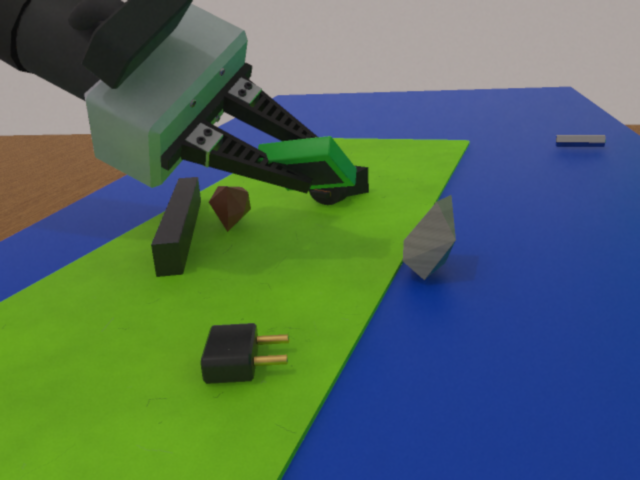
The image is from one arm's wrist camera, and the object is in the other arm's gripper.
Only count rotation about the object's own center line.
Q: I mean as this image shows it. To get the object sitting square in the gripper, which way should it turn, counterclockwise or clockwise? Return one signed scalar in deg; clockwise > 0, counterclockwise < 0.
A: 25
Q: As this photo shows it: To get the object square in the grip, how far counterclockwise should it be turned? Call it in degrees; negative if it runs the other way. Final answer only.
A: -25
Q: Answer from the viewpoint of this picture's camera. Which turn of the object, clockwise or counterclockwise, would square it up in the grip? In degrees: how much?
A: 25 deg clockwise
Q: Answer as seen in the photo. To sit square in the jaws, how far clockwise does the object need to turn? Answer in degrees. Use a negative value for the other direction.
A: 25
